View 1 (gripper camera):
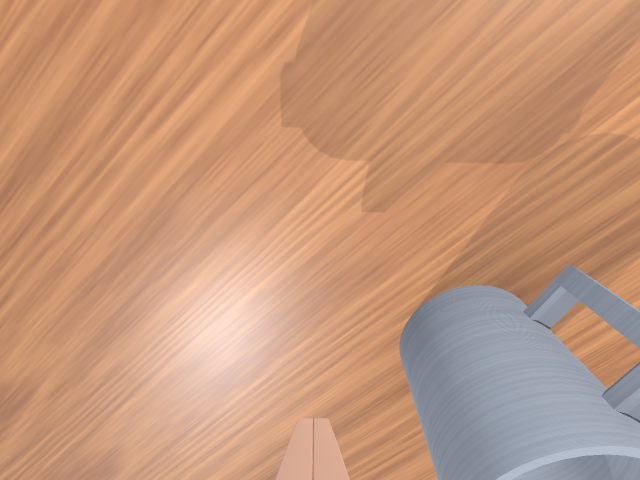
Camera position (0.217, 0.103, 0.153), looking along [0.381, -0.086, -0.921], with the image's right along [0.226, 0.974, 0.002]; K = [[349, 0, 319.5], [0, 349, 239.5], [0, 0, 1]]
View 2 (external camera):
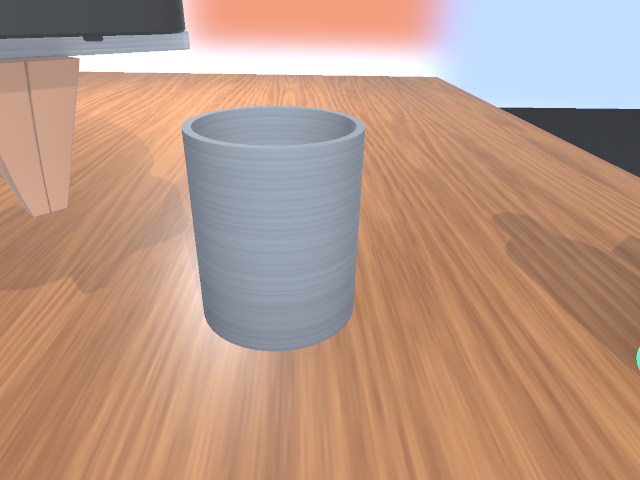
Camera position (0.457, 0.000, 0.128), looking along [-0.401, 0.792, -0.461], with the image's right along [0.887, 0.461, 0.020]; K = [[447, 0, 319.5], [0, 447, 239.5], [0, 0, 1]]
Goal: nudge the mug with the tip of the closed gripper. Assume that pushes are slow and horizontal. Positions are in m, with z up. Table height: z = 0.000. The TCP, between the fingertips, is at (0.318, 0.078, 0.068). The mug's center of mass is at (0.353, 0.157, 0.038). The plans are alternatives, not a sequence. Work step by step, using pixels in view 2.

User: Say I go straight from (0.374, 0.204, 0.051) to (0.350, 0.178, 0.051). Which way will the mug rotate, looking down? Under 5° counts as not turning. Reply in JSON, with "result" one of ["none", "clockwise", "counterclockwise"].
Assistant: Center of mass: (274, 227)
Path: (357, 177) to (291, 183)
Looking along the push, its line passes 0.017 m right of the center of mass.
Pushing on the right turns it counterclockwise.
Answer: {"result": "counterclockwise"}

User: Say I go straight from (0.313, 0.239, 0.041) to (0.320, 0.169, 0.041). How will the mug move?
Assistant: Center of mass: (274, 227)
Path: (289, 160) to (232, 198)
Looking along the push, its line passes 0.031 m right of the center of mass.
Pushing on the right turns it counterclockwise.
Answer: It slides, and turns counterclockwise by about 35° (seen from above).
